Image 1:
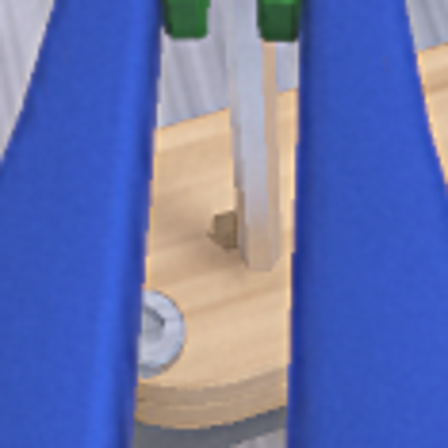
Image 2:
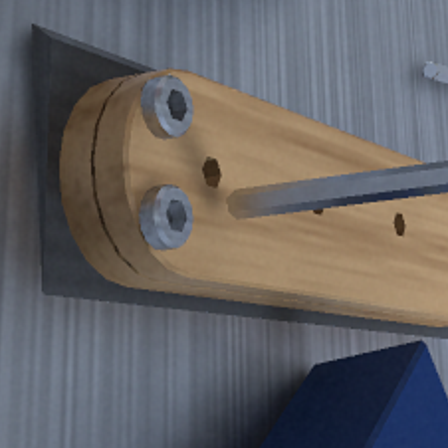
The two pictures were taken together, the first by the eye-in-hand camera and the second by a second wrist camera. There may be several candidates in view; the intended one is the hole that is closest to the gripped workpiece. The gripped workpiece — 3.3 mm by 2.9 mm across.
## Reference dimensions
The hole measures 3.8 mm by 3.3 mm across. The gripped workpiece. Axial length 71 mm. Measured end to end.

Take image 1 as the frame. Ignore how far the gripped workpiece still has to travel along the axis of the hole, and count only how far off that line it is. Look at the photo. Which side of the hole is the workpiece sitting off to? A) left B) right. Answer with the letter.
B
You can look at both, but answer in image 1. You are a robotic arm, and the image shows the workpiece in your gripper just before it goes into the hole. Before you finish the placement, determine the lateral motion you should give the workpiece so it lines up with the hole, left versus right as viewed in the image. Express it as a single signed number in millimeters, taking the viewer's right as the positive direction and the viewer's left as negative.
-2.5 mm
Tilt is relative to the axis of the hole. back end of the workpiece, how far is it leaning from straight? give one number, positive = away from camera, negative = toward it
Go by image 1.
-4°
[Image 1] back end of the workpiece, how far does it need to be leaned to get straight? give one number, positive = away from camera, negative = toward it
+4°
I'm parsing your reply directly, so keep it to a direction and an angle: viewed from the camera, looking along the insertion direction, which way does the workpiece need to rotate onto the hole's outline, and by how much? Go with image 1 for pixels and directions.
counterclockwise 23°
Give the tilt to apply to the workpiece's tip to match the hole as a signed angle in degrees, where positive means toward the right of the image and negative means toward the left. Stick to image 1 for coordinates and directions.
-3°
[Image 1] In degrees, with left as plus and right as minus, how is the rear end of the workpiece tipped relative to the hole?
+3°
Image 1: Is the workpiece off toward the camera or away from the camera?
toward the camera
